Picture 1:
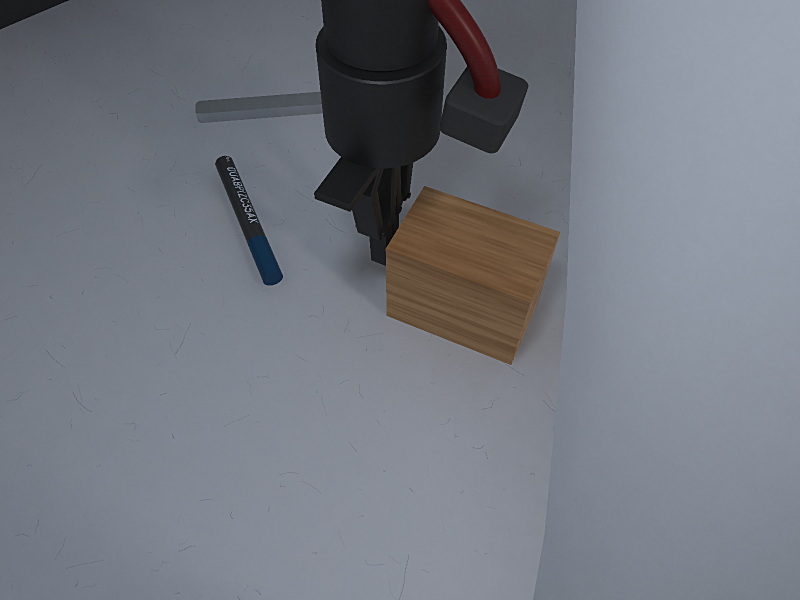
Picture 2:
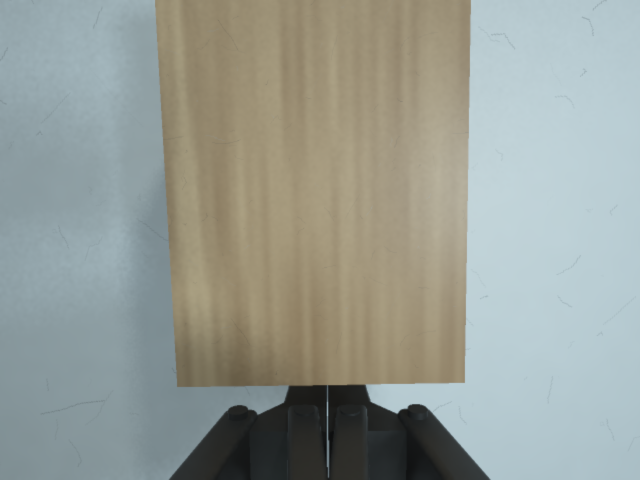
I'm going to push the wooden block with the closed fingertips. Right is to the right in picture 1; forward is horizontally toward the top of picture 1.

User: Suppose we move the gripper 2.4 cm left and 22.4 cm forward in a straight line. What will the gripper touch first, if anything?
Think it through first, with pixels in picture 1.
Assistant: Path of the gripper's tip: (384, 254) to (362, 69)
Height above the table: 3.1 cm to 3.1 cm
Nothing is in the way.
Answer: Nothing
